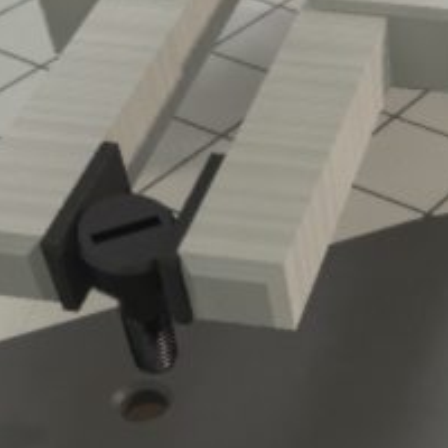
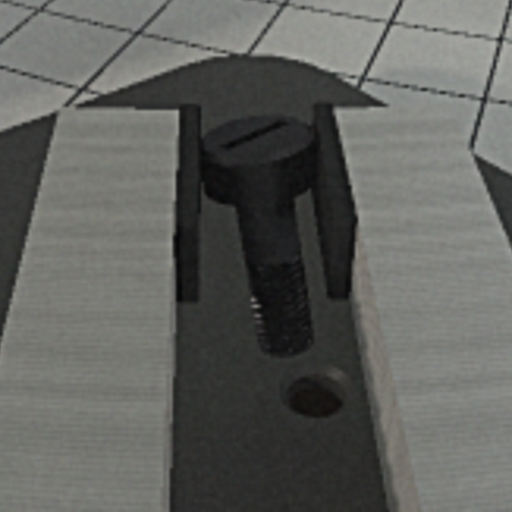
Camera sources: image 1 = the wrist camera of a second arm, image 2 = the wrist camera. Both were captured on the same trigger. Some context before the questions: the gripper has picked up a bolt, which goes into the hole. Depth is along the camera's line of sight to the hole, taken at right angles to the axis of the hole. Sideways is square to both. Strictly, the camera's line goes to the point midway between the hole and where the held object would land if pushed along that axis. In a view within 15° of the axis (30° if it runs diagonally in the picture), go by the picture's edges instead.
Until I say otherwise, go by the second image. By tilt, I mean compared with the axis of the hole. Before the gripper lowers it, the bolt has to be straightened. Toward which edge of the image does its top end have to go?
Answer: Right
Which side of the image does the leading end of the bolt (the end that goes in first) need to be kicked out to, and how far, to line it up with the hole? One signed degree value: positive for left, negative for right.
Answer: 10°
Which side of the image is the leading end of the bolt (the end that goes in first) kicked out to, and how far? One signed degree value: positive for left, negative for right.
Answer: -10°
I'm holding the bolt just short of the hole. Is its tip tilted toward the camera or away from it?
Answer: Toward the camera.
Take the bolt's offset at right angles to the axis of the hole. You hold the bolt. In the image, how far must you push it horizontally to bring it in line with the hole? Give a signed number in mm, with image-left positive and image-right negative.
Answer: -4 mm
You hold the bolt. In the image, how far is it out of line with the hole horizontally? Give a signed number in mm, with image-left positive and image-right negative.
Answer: +4 mm
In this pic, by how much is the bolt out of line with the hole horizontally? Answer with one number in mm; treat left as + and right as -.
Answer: +4 mm
